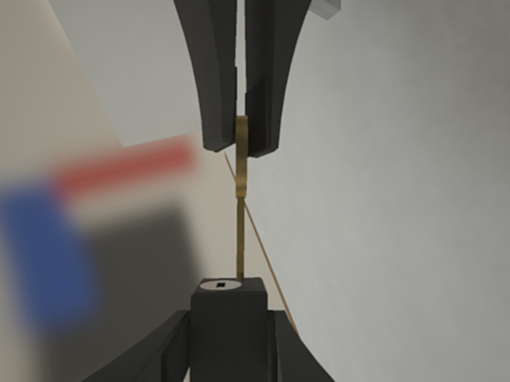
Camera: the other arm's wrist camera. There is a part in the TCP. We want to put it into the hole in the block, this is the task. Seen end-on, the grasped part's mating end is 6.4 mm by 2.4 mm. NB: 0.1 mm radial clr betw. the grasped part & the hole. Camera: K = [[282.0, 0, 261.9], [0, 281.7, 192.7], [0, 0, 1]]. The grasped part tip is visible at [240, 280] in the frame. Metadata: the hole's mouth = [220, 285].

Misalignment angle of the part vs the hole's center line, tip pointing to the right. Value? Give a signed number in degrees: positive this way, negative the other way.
0
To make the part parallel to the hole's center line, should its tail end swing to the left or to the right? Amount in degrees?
0°
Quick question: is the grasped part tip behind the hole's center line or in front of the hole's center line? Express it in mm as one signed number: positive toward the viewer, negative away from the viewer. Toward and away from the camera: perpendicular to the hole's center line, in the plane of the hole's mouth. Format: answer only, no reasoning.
-0.5
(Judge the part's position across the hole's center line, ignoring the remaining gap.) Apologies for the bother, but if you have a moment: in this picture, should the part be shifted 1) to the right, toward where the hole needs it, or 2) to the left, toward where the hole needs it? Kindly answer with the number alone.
2
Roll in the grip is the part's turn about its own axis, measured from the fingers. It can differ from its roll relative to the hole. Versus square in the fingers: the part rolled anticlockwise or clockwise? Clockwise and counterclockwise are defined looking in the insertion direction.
clockwise
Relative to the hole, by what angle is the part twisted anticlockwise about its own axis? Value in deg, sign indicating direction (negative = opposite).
1
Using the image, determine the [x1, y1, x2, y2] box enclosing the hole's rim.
[215, 282, 225, 287]
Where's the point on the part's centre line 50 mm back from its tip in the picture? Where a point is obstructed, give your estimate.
[241, 125]
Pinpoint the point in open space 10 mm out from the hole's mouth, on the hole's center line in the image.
[221, 251]
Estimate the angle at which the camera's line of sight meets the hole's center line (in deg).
78°
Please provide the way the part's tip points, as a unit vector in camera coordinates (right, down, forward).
[0.00, 0.99, -0.12]
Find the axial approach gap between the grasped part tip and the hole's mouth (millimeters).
1.0 mm
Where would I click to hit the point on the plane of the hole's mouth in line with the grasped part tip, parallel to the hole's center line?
[240, 284]
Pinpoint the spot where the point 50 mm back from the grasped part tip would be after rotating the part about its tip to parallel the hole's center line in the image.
[240, 123]
